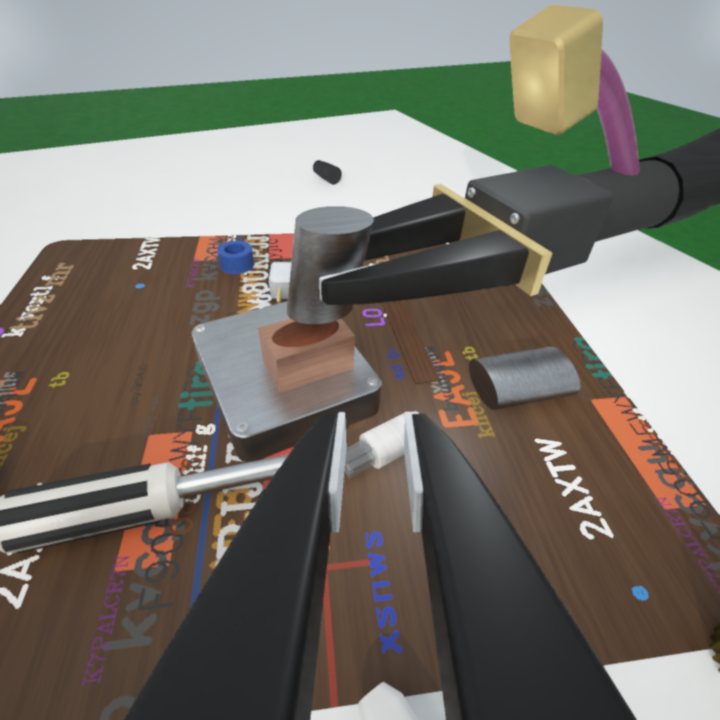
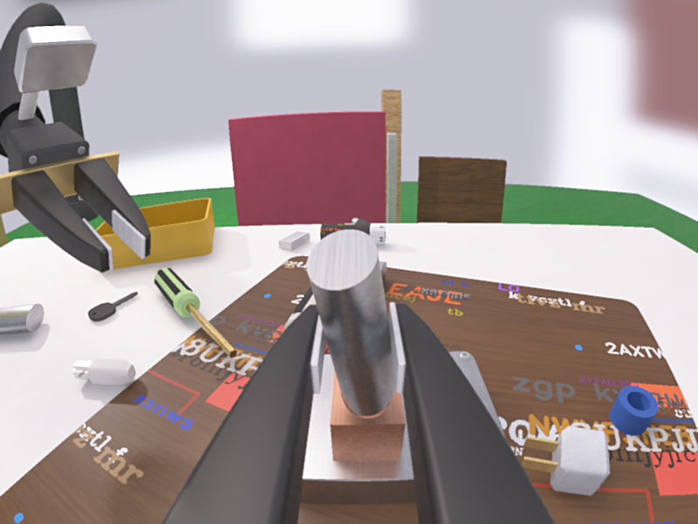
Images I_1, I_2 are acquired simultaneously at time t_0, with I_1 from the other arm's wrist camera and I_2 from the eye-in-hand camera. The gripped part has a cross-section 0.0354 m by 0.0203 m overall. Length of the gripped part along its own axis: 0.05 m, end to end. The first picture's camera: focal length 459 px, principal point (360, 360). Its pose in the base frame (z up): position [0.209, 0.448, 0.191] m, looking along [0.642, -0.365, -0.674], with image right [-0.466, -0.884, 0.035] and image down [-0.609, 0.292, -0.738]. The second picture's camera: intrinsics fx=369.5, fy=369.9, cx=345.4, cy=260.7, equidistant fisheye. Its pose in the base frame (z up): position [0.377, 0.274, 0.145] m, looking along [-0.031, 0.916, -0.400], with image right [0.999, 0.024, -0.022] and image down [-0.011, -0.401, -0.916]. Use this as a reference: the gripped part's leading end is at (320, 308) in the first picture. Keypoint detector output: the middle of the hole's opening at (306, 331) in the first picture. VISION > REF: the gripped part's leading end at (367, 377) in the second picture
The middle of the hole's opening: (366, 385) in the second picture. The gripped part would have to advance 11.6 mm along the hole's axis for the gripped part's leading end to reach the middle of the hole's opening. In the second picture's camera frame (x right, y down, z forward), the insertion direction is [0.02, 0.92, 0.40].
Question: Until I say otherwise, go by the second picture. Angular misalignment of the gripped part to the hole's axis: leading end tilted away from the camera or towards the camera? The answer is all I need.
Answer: Away
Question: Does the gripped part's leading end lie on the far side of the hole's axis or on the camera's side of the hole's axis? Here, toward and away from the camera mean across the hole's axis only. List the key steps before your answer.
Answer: The second picture: leading end at (367, 377), hole at (366, 385)
The first picture: leading end at (320, 308), hole at (306, 331)
Let g be the gap along the axis, d the offset away from the second picture's camera, and s the offset to the right in the second picture
s ≈ 0.4 mm
In the second picture it looks 2.8 mm out along the axis: 0.73 g + 0.68 d = 2.8
In the first picture it looks 7.8 mm across the axis (right is positive): -0.95 d - 0.33 s = 7.8
Solving: g = 11.6 mm, d = -8.3 mm
=> Camera's side
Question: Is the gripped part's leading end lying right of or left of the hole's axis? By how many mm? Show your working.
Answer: Leading end at (367, 377), hole at (366, 385)
Gap along the axis ≈ 11.6 mm
Pushed straight in, it lands at (367, 400)
Its miss has a component of 1.0 px right
Scale that way ≈ 2.58 px/mm
Offset = 1.0 / 2.58 = 0.4 mm
=> Right, 0.4 mm
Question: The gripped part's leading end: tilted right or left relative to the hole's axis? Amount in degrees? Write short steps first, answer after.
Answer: Leading end at (367, 377)
50 mm back along its center line: (342, 256)
If it were straight, that would be at (368, 247)
The difference has a component of 26.0 px left
At about 3.46 px/mm, that's 26.0 / 3.46 = 7.5 mm
Its upper end leans asin(7.5 / 50) = 9° that way, so its leading end points right
=> Right, 9 degrees
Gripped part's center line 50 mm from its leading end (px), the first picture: (335, 220)
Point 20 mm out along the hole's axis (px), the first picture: (304, 298)
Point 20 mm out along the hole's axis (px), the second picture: (367, 345)
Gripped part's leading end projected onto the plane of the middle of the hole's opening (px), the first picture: (321, 327)
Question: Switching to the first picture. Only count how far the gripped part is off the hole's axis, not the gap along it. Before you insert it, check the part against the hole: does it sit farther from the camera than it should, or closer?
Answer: Farther
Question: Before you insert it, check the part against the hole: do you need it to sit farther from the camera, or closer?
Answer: Closer
